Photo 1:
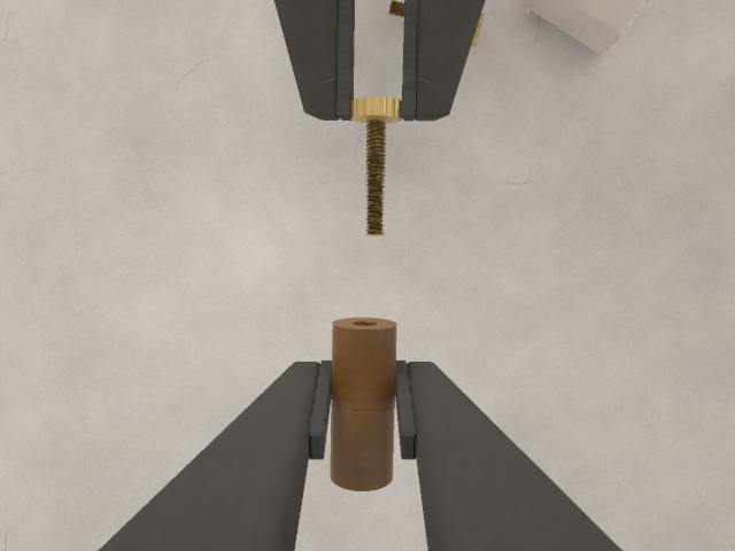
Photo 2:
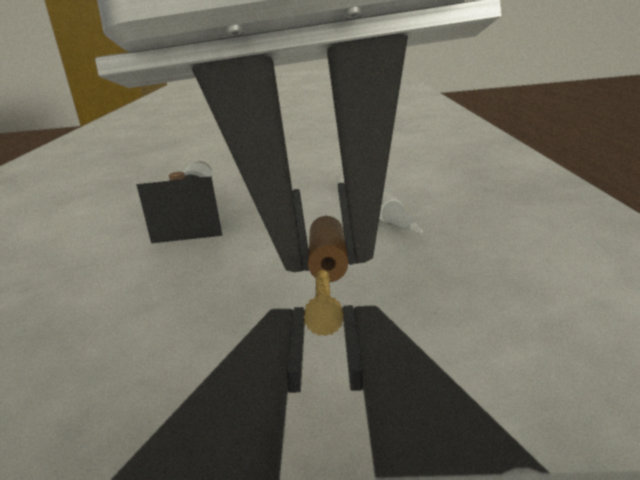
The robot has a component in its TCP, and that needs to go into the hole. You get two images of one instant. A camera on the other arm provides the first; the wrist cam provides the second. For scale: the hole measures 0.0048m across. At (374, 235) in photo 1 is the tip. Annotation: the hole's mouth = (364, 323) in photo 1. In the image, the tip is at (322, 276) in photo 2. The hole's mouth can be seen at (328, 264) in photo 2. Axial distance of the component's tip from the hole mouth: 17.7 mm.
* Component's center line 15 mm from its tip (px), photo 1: (375, 155)
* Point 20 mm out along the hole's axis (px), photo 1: (366, 223)
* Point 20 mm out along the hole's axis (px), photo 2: (329, 291)
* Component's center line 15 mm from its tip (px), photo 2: (323, 300)
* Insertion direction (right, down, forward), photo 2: [-0.01, -0.34, 0.94]
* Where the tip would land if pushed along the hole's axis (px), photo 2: (321, 253)
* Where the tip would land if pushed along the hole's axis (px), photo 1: (372, 327)
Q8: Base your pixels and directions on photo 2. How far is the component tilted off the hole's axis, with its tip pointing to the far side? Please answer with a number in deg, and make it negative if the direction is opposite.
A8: 0
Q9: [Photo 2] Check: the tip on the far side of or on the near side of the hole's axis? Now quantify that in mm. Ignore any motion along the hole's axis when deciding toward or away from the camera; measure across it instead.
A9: 3.8 mm to the near side
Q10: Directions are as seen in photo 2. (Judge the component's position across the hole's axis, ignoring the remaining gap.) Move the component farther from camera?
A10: Yes
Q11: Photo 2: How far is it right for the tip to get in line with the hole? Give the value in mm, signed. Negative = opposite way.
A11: 2.0
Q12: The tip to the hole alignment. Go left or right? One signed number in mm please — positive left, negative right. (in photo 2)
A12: -2.0
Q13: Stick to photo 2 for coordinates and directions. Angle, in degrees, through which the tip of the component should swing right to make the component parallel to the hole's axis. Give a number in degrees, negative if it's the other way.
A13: 0
